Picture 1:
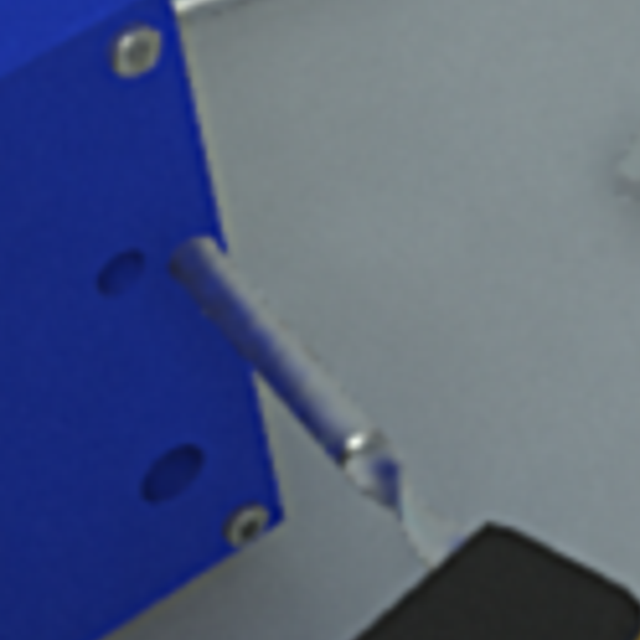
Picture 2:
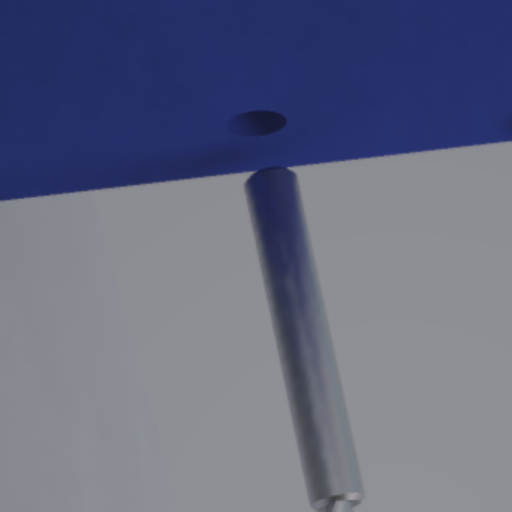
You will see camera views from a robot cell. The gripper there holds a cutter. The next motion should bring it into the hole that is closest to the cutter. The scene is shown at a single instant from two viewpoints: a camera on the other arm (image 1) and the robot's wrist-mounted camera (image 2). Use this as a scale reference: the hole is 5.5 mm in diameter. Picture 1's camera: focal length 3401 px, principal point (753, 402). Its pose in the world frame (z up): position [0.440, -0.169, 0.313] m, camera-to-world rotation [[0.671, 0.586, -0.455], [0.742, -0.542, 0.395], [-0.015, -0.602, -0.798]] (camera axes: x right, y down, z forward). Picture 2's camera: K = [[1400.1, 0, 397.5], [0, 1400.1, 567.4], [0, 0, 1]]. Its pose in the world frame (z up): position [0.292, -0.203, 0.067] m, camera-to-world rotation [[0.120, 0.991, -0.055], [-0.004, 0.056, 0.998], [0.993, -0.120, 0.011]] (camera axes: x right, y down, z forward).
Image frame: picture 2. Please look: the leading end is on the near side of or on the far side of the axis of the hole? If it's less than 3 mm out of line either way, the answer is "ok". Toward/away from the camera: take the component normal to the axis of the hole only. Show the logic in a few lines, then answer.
Picture 2: leading end at (269, 177), hole at (256, 123)
Picture 1: leading end at (189, 255), hole at (121, 273)
Let g be the gap along the axis, d the offset away from picture 2's camera, and s the offset to the right in picture 2
s ≈ 0.7 mm
In picture 2 it looks 4.9 mm out along the axis: 0.92 g + 0.4 d = 4.9
In picture 1 it looks 6.0 mm across the axis (right is positive): 0.93 d + 0.36 s = 6.0
Solving: g = 2.6 mm, d = 6.2 mm
So: Far side

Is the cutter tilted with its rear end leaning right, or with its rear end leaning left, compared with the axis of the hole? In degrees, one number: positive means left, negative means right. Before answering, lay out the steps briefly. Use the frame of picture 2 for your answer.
Leading end at (269, 177)
30 mm back along its center line: (333, 478)
If it were straight, that would be at (305, 486)
The difference has a component of 27.9 px right
At about 10.83 px/mm, that's 27.9 / 10.83 = 2.6 mm
Its rear end leans asin(2.6 / 30) = 5° that way, so its leading end points left
So: -5

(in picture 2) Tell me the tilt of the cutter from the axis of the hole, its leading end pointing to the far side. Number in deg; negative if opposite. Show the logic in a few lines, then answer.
If it were straight, the cutter would be seen about 68° from end-on
It's seen about 65° from end-on
Its rear end leans 68 - 65 = 3° to the near side, so its leading end points to the far side
So: +3
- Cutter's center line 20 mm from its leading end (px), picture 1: (295, 375)
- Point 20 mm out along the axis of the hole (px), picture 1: (239, 400)
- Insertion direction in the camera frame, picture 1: [-0.64, -0.61, 0.47]
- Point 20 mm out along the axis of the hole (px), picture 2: (281, 337)
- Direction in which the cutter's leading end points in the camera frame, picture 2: [-0.21, -0.97, 0.16]
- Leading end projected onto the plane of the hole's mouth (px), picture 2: (266, 150)
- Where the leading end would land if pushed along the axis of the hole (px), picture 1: (174, 239)

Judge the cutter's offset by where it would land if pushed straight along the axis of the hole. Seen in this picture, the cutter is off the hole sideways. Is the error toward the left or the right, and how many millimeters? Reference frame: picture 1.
Toward the right, 6.0 mm

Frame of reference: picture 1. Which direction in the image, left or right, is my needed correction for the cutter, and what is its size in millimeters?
Left, 6.0 mm
